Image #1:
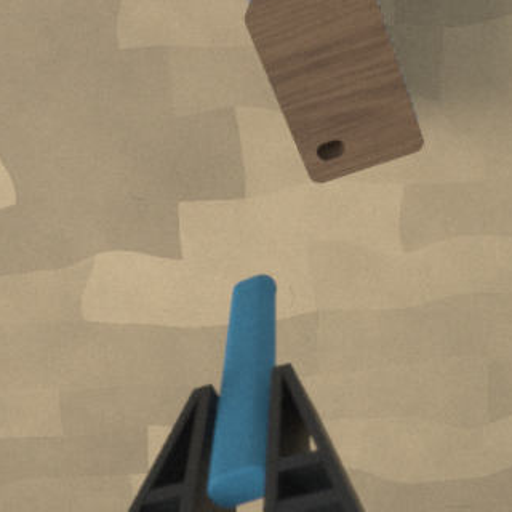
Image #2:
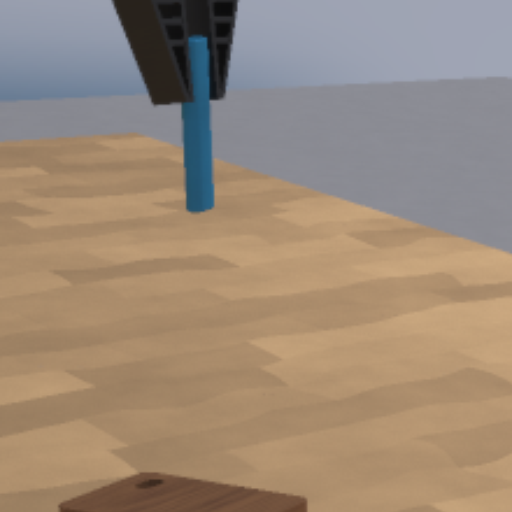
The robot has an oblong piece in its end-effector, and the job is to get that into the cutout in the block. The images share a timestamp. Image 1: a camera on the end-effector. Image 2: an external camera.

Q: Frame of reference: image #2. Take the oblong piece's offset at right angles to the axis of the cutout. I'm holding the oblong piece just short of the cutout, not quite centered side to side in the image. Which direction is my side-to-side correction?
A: Leftward.
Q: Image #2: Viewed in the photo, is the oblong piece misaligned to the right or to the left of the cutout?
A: Right
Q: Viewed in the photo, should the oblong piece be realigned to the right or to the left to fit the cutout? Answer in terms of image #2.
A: Left
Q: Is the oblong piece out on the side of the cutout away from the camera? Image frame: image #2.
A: Yes
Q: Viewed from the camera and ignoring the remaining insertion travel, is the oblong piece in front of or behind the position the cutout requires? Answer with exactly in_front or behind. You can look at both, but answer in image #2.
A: behind
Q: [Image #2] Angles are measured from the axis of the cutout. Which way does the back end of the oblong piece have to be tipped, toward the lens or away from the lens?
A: Away from the lens
